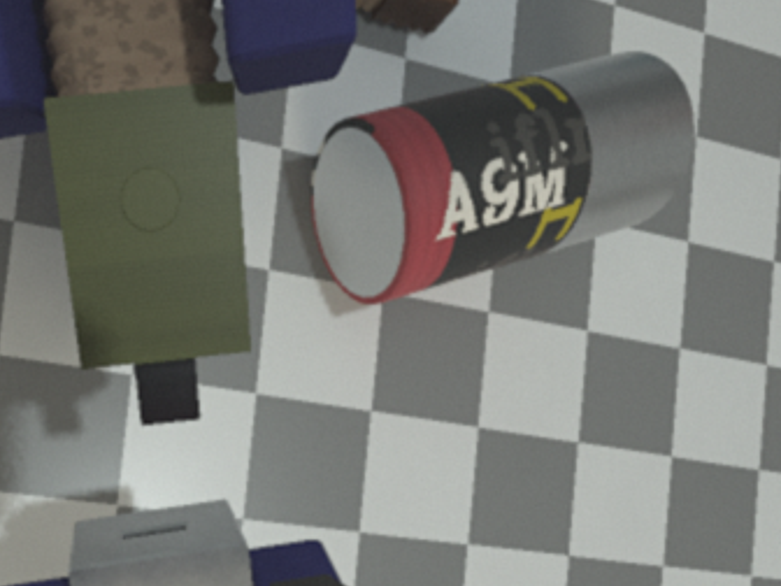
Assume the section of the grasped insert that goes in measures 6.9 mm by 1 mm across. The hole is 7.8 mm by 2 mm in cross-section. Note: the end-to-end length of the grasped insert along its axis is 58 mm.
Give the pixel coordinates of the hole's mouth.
[154, 530]
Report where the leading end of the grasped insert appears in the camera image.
[170, 422]
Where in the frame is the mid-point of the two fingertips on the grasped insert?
[137, 99]
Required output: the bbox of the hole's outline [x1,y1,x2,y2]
[122, 522, 186, 537]
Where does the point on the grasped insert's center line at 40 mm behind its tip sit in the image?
[129, 19]
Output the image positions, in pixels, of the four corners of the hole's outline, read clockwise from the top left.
[122, 531], [184, 522], [186, 528], [122, 537]
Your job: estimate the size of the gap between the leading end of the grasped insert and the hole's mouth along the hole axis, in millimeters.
14 mm
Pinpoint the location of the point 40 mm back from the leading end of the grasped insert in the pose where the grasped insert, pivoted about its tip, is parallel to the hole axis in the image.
[117, 15]
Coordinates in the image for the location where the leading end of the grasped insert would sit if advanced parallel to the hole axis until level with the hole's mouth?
[185, 533]
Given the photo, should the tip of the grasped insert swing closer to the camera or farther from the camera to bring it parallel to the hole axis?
Farther
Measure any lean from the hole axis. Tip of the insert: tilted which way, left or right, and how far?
2° to the left
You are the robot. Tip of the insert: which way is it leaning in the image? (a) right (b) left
b
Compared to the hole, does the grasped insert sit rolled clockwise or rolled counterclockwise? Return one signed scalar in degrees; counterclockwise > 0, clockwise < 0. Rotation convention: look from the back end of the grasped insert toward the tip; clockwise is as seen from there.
-1
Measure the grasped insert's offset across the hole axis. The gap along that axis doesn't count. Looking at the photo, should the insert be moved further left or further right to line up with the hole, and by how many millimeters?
Further left, 4 mm
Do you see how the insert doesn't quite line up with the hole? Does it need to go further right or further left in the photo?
It needs to go further left.
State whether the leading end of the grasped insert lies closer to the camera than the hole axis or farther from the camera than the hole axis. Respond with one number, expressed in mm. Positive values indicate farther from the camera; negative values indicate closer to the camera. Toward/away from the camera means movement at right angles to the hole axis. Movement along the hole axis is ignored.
-3
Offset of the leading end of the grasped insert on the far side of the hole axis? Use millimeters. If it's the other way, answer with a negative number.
-3
